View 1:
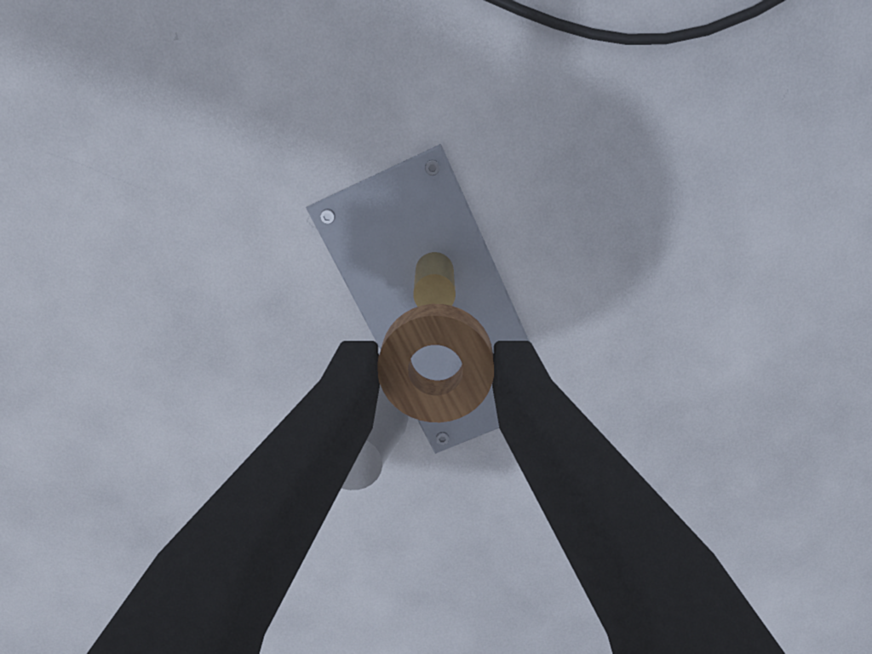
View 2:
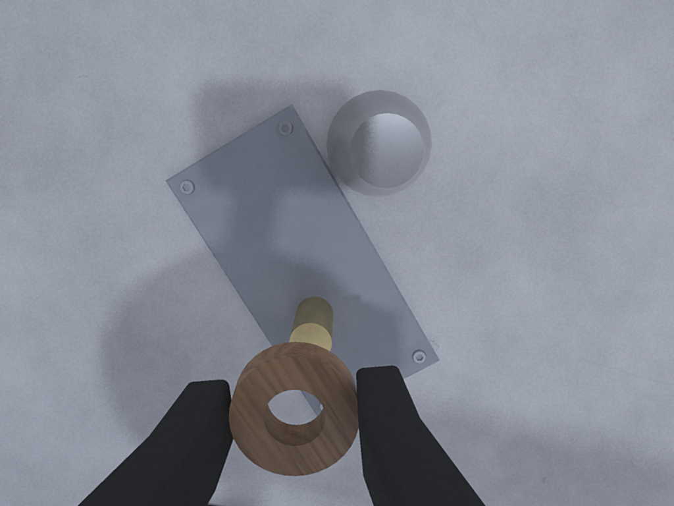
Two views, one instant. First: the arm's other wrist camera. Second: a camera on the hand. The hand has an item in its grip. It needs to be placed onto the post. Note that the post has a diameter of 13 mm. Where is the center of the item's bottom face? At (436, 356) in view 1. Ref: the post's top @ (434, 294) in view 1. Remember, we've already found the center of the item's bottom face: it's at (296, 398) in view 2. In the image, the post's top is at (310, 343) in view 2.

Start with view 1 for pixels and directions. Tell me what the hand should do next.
Swing the item's tail end 2° right, pivoting on its leading end. Shift the item 0.07 cm left and 0.31 cm closer to the camera. Then push it straight on.
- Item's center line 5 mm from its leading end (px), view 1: (436, 363)
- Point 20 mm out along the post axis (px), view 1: (434, 316)
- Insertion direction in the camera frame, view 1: [0.00, -0.35, 0.94]
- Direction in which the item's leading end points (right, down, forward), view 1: [0.04, -0.35, 0.93]
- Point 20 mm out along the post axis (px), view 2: (306, 371)
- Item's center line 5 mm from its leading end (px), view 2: (295, 409)
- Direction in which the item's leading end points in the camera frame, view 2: [-0.03, -0.23, 0.97]
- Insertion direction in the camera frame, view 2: [0.01, -0.23, 0.97]
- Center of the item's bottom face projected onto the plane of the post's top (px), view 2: (307, 333)
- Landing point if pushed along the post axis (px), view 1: (436, 304)
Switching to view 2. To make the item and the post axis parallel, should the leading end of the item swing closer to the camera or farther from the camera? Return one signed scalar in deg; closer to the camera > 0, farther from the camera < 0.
1
